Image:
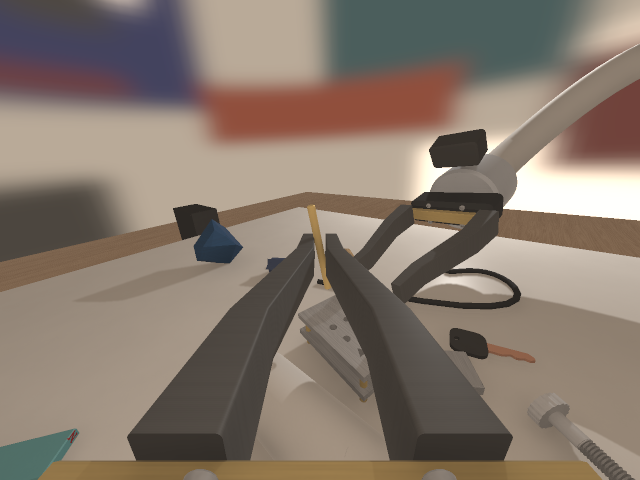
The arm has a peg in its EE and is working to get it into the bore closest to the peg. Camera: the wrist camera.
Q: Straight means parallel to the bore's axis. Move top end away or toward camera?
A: away
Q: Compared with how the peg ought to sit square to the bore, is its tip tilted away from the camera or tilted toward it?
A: Away from the camera
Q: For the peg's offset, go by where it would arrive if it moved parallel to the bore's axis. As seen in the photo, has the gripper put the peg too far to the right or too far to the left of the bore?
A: It has put it too far to the left.
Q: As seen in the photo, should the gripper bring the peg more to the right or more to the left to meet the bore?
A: It should bring it more to the right.
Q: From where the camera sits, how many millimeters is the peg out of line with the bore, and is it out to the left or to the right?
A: 2.3 mm, to the left
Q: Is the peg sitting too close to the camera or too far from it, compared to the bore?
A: Too far
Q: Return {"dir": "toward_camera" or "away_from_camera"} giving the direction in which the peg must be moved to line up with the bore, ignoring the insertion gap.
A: {"dir": "toward_camera"}
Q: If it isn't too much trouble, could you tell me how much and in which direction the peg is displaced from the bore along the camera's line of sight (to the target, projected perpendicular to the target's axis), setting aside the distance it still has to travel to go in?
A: 4.0 mm away from the camera
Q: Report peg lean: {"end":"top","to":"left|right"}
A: {"end":"top","to":"left"}
